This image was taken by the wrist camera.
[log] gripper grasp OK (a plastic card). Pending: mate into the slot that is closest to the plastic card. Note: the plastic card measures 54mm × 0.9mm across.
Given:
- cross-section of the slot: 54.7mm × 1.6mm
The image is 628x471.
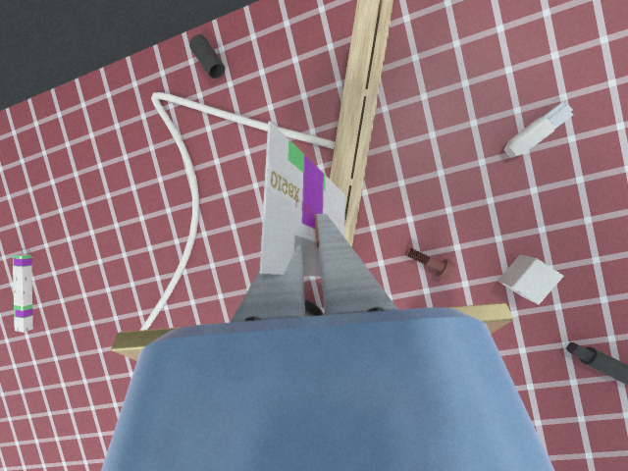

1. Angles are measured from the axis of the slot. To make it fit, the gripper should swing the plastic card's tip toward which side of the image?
Left
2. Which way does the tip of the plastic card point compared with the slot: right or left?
Right
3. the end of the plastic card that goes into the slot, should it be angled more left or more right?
left
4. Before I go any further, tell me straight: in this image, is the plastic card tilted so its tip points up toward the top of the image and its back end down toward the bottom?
No
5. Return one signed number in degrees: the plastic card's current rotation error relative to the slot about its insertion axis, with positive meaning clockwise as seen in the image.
-12
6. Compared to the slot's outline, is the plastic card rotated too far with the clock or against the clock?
against
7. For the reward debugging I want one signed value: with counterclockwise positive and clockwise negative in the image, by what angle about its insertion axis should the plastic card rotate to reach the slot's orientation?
-12°
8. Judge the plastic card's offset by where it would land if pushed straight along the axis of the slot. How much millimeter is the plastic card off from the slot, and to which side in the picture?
1.2 mm to the right
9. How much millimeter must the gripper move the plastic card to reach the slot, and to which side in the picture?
1.2 mm to the left
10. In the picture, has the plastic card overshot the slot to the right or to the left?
It has overshot to the right.
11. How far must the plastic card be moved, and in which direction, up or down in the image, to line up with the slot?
6.2 mm up
